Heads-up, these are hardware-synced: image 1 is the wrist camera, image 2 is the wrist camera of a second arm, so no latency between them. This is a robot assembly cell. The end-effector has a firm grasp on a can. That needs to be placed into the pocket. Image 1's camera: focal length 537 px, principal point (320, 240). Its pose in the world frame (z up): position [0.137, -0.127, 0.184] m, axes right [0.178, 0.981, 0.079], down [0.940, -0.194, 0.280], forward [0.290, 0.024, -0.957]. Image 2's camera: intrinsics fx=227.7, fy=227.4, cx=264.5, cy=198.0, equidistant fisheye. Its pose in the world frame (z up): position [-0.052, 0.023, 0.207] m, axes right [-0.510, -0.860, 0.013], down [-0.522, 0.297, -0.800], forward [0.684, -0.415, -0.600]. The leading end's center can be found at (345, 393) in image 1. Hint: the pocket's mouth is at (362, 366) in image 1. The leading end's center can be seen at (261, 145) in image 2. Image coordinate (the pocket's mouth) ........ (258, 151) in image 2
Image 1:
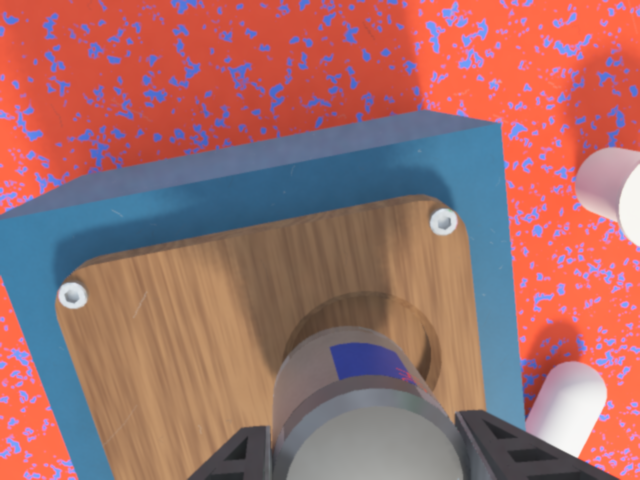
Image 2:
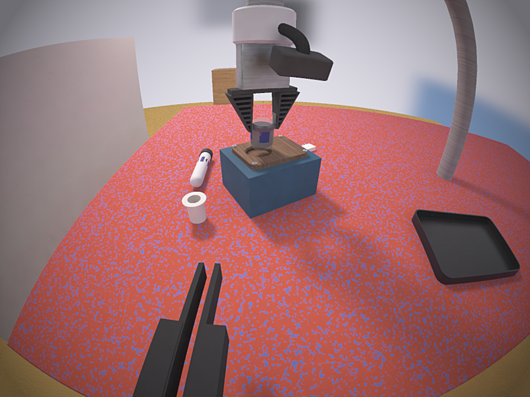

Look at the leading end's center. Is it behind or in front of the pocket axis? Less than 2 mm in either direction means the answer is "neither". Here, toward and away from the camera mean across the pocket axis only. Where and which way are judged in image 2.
behind
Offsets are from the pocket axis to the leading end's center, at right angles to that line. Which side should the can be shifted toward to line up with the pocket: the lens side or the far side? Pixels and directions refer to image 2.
the lens side
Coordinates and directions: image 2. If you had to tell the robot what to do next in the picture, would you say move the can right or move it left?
I'd say move it left.
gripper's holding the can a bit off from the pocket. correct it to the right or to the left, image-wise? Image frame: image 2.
to the left
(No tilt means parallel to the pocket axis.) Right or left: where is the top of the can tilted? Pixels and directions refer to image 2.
right
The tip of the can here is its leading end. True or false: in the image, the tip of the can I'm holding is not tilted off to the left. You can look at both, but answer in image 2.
False
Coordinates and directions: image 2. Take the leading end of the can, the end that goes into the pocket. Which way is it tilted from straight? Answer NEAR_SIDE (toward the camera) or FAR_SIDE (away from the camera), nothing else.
FAR_SIDE
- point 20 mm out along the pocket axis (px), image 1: (377, 416)
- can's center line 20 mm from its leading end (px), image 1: (358, 437)
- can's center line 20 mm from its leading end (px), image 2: (262, 132)
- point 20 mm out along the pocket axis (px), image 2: (258, 137)
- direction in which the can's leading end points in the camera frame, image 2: [-0.06, 0.71, 0.70]
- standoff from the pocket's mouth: 7.6 mm
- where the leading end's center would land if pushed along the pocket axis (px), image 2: (261, 149)
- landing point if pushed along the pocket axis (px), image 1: (341, 375)
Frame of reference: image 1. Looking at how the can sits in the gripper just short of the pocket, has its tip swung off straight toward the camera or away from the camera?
Its tip has swung 8° away from the camera.
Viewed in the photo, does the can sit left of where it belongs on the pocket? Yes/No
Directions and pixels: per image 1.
Yes
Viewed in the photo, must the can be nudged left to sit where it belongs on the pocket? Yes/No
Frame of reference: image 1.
No
